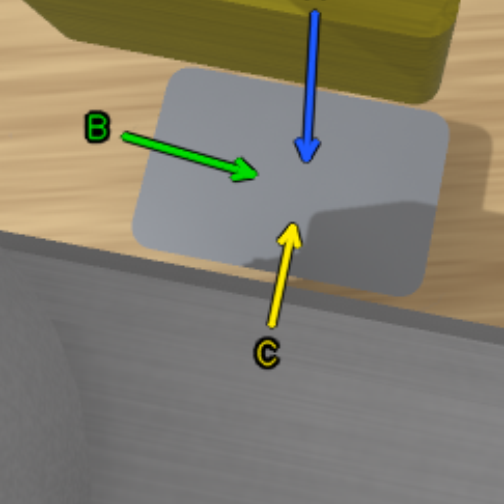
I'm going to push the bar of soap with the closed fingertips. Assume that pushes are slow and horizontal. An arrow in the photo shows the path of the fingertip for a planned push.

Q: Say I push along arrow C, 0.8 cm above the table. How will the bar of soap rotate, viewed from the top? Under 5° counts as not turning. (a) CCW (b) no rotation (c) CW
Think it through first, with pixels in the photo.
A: The push goes from (271, 324) to (292, 227).
In the photo, it goes mostly up.
The center of mass is at (299, 186).
The push's line passes through the center of mass.
Pushing up, through the center of mass, slides it with almost no turn.
Answer: b
